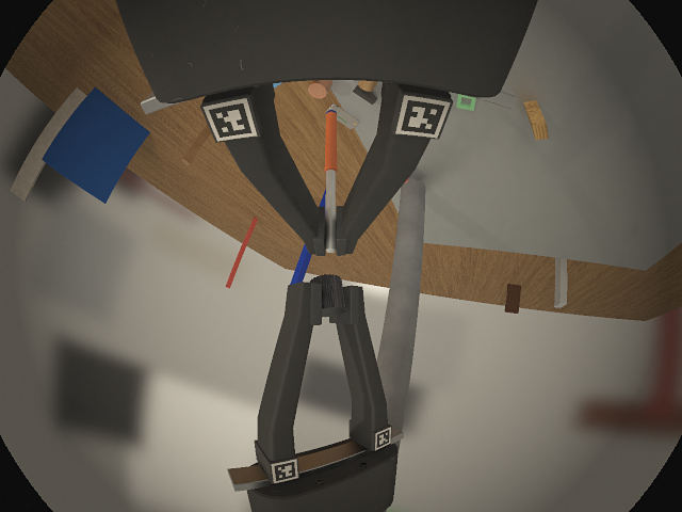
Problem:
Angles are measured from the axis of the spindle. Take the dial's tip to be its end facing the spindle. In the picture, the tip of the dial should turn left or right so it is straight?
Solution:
right

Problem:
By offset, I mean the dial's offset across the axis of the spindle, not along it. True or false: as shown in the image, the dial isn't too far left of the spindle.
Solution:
False

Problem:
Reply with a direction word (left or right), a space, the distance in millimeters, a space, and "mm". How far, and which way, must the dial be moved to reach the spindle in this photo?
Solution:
right 3 mm

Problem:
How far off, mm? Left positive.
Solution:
3 mm

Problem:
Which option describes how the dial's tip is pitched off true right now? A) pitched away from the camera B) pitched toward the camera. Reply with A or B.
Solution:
A

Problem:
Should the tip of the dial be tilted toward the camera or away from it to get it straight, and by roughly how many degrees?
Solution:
Toward the camera, 15°

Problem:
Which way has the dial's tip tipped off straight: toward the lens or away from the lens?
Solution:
Away from the lens, by 15°.
